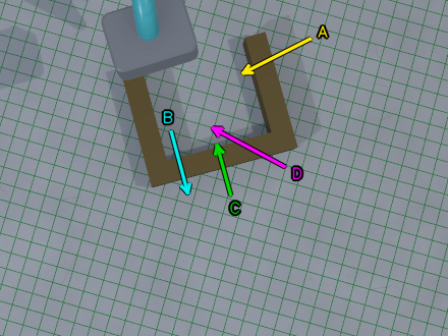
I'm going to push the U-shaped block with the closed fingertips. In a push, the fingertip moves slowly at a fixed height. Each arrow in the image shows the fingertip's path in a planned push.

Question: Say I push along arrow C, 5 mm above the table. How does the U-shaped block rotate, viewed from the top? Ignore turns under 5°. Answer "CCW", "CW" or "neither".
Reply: neither

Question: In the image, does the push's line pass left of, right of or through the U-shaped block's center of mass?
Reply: Through it

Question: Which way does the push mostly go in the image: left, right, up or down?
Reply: up
